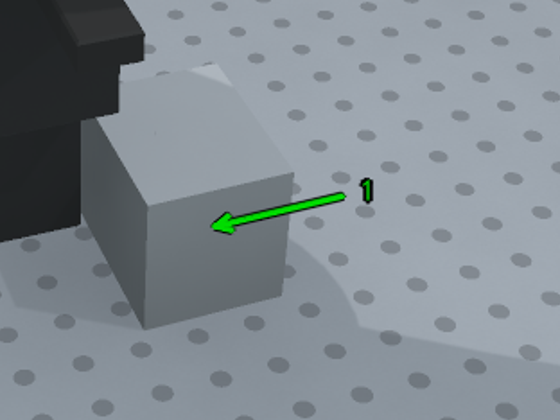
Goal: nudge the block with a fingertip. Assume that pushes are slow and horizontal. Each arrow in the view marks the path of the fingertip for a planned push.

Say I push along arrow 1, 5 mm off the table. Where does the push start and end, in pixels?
From (342, 196) to (215, 226)

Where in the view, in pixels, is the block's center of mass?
(181, 193)

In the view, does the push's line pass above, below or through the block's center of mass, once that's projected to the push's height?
Through it

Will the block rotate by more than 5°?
No
